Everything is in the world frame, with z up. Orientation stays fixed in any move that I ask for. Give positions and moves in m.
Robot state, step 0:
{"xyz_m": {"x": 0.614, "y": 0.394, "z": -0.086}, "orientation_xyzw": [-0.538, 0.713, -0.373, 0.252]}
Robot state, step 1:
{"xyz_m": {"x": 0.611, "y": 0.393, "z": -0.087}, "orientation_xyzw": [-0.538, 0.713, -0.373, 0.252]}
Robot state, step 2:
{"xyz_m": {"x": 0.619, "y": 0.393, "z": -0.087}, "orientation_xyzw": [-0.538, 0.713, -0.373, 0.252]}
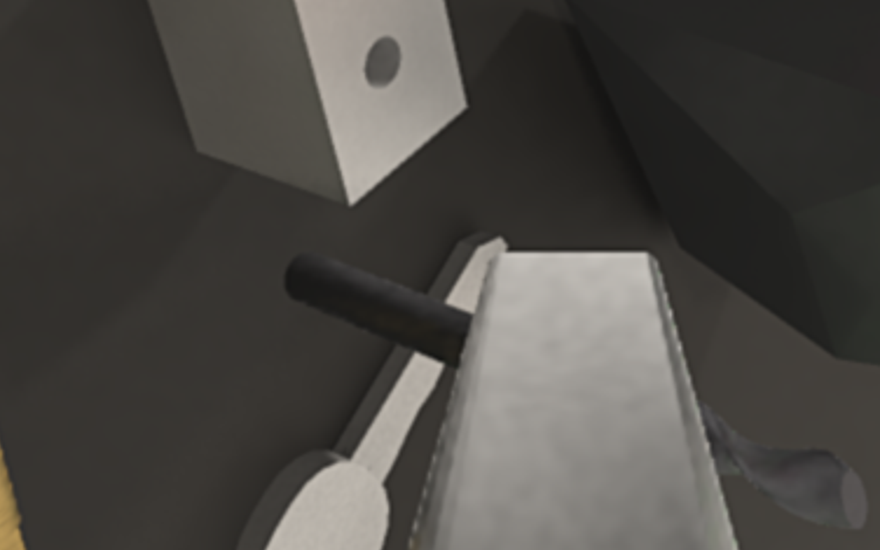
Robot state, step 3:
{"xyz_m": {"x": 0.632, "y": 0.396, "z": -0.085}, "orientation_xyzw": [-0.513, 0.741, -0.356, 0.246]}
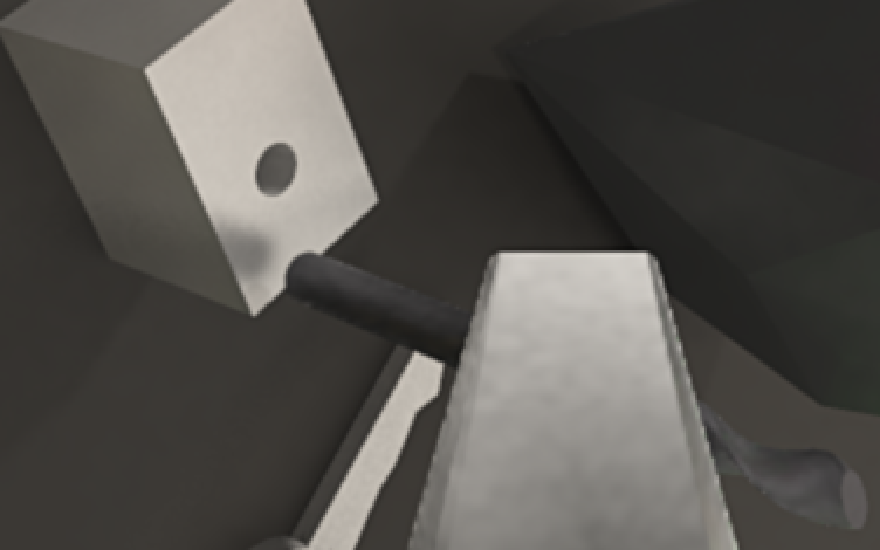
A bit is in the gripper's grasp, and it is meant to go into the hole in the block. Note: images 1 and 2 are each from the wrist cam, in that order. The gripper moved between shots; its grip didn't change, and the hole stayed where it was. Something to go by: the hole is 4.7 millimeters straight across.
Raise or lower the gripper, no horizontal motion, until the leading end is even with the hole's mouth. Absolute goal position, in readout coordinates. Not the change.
{"x": 0.632, "y": 0.396, "z": -0.088}

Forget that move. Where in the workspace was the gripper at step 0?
{"x": 0.614, "y": 0.394, "z": -0.086}
